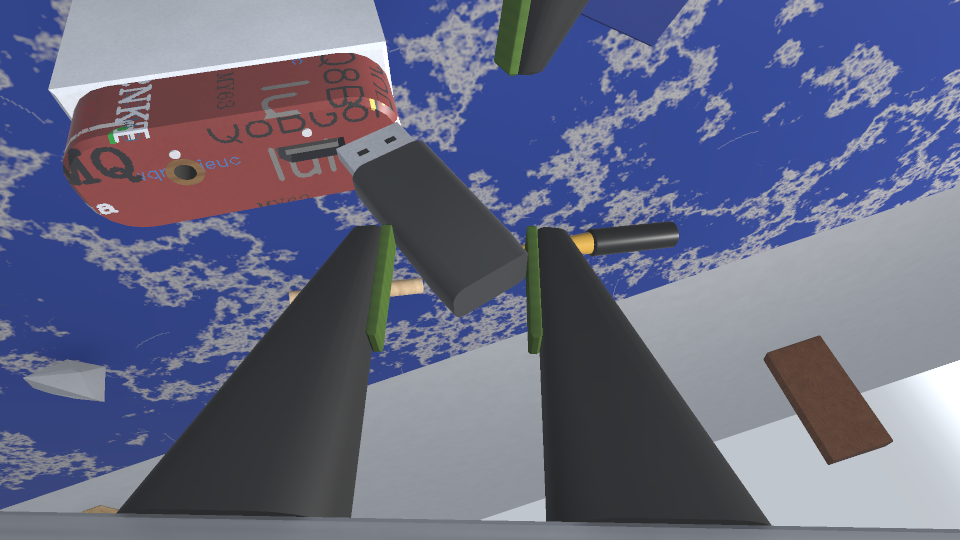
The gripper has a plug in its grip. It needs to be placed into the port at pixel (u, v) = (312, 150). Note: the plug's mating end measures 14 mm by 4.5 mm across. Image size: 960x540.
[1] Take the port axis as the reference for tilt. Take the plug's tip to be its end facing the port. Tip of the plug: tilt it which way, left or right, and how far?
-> 20° to the right

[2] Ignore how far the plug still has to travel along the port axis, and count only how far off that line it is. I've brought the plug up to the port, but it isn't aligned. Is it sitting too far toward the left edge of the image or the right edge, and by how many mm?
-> The right edge, 11.7 mm

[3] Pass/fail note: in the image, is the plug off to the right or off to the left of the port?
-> Off to the right

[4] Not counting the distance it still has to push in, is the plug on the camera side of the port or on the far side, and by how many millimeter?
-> On the camera side, 5.7 mm.

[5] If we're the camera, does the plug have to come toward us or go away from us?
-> away from us

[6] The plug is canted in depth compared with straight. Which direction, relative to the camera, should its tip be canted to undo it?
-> Toward the camera

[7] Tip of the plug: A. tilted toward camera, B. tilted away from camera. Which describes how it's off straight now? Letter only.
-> B

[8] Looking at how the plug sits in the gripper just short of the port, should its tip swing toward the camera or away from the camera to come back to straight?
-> Its tip should swing 2° toward the camera.
